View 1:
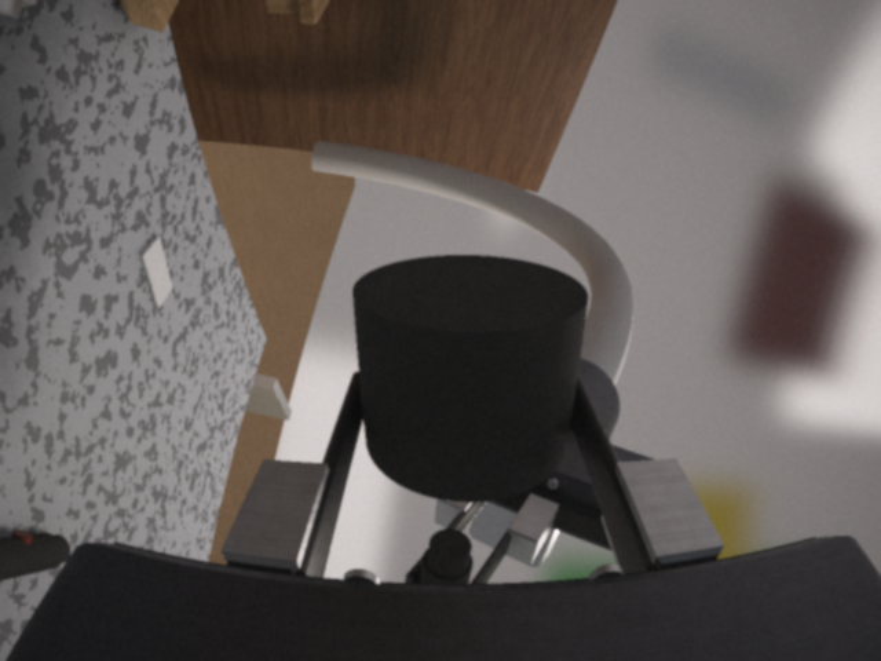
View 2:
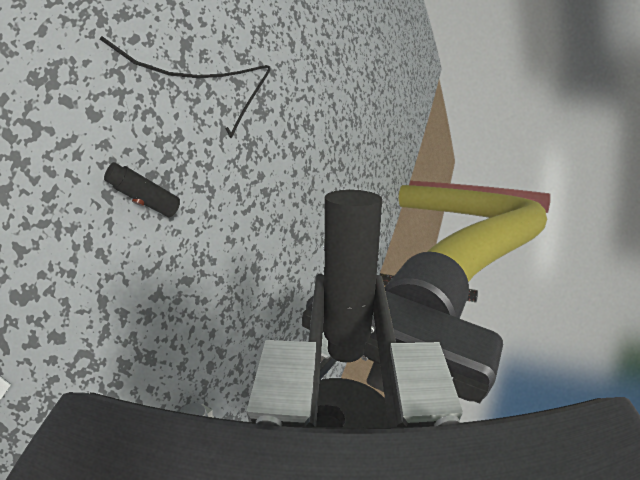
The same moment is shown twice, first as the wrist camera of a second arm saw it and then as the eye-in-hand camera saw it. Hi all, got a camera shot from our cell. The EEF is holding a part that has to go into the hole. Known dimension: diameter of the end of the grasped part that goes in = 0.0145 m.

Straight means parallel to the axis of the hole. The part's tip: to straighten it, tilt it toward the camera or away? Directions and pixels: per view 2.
Away, by 2°.

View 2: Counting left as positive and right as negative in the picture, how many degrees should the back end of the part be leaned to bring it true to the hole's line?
-5°

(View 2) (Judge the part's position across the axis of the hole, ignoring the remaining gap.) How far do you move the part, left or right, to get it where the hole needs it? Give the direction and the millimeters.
2.8 mm left

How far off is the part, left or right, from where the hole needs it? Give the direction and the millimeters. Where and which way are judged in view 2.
2.8 mm right

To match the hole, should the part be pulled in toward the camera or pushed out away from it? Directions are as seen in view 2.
Pulled in

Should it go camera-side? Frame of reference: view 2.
Yes.

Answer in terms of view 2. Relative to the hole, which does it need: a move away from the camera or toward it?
toward
